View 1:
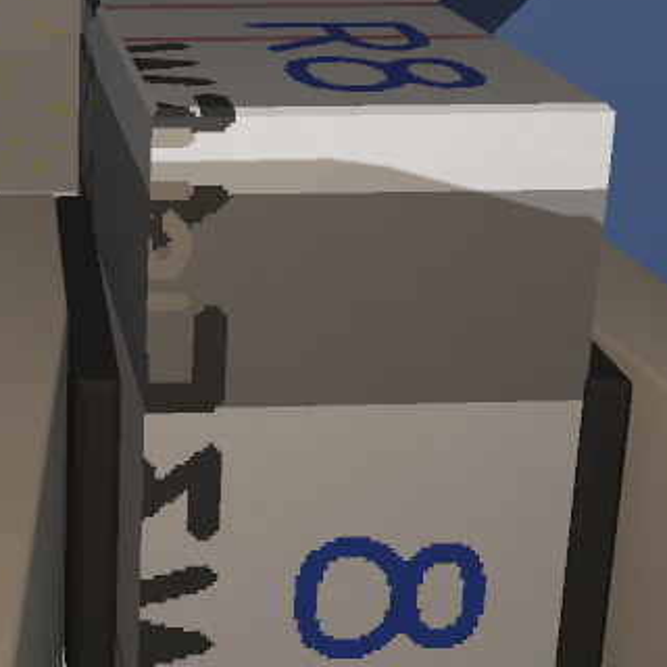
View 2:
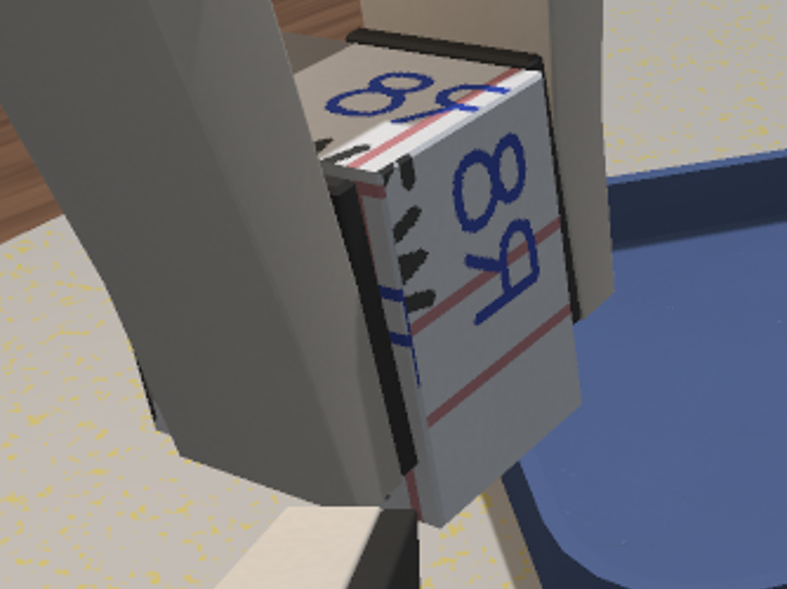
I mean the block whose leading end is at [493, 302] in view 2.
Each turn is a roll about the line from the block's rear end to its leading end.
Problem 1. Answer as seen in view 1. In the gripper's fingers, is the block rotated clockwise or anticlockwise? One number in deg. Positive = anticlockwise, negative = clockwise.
+2
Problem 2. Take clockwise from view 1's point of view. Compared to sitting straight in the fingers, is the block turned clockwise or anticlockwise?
anticlockwise
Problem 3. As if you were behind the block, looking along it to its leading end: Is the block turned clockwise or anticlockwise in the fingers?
anticlockwise
